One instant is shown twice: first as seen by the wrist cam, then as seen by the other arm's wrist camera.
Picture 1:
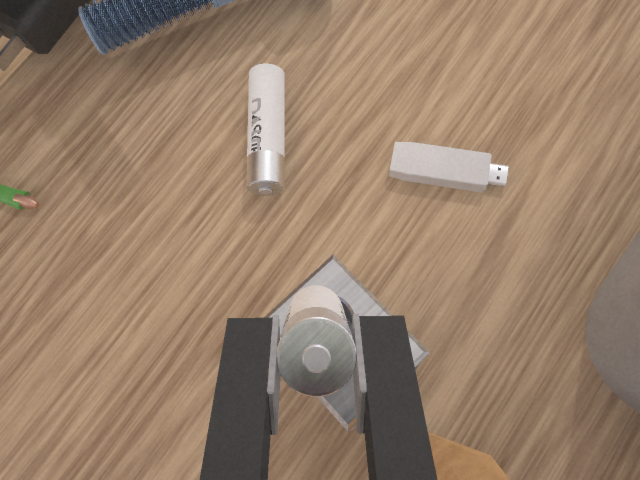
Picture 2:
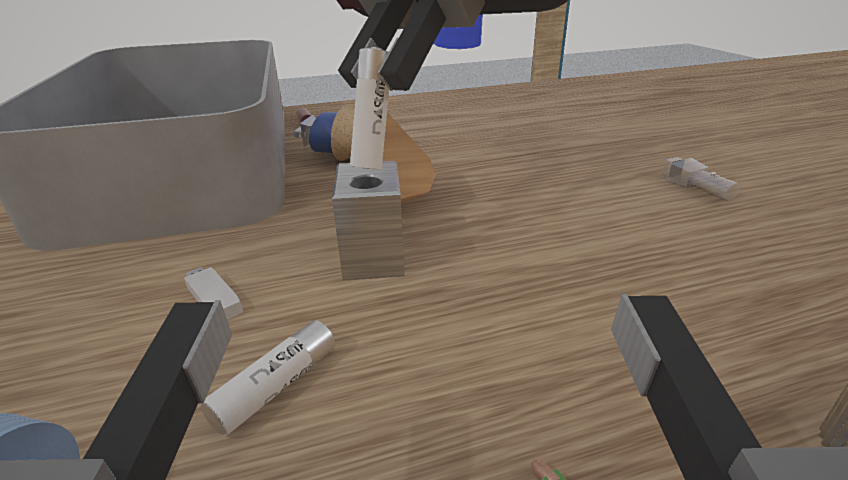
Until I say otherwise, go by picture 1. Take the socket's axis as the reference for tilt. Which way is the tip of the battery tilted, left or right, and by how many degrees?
Left, 5 degrees

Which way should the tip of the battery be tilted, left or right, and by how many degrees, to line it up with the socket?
Right, 5 degrees

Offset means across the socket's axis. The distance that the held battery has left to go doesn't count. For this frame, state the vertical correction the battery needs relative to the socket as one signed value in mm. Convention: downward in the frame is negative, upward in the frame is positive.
-1.4 mm

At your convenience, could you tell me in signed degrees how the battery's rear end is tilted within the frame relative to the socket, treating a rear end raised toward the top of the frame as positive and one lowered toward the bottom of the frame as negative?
-20°

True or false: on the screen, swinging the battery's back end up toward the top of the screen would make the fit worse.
False

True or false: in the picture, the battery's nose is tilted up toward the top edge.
True

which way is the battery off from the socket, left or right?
left

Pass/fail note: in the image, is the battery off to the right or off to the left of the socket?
Off to the left
